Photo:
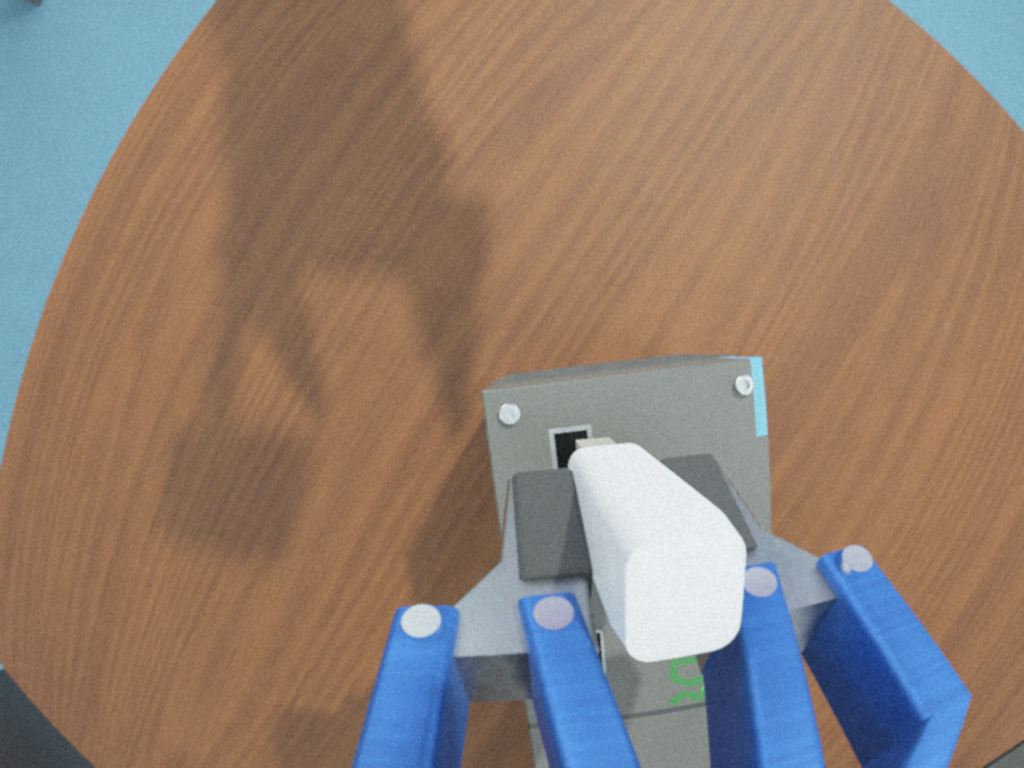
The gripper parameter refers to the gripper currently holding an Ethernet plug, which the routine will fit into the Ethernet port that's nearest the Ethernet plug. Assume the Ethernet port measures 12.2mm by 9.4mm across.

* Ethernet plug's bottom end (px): (593, 467)
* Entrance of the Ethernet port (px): (573, 459)
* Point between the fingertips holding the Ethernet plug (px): (613, 500)
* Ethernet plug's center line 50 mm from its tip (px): (668, 573)
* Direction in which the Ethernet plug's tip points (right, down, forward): [-0.01, -0.08, 1.00]
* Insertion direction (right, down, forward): [0.07, -0.06, 1.00]
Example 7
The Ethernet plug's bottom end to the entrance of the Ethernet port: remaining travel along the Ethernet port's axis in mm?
Hard to tell when looking along the axis: roughly 4 to 17 mm. A look from the side would settle it.
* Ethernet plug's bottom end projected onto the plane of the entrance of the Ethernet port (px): (590, 457)
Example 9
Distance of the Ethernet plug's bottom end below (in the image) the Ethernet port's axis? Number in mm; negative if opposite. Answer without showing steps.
-0.4
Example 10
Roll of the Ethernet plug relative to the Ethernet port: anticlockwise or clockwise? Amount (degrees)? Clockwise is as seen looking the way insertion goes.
Clockwise, 3 deg
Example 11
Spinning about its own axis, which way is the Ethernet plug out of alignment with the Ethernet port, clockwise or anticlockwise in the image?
It's out clockwise.
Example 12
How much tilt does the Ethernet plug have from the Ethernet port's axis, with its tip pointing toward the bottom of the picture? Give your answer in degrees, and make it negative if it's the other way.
-1
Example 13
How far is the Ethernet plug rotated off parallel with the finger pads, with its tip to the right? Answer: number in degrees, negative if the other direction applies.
0
